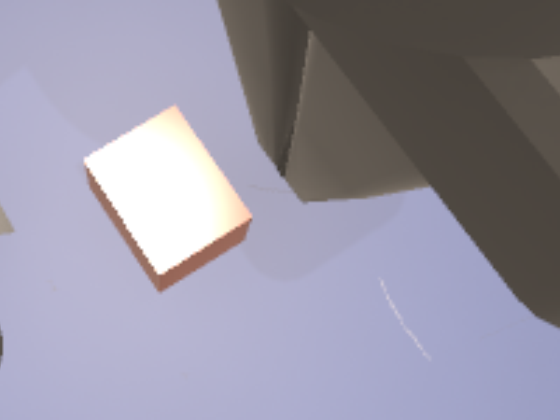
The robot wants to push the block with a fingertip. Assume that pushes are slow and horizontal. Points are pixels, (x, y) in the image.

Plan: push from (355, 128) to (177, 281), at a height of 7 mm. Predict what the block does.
It slides, and turns clockwise by about 50° (seen from above).
